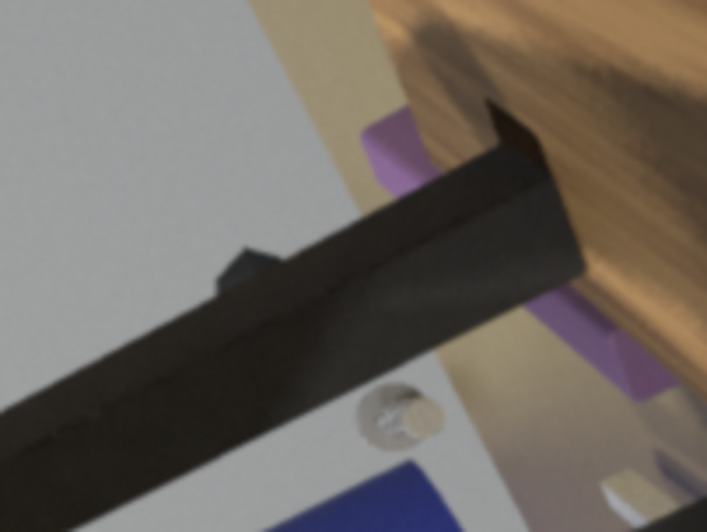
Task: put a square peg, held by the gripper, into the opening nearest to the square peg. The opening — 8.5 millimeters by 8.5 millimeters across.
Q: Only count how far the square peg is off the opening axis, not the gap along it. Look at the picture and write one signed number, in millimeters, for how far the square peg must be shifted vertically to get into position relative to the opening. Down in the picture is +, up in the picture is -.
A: -3.0 mm
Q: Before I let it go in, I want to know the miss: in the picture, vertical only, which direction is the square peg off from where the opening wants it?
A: Down
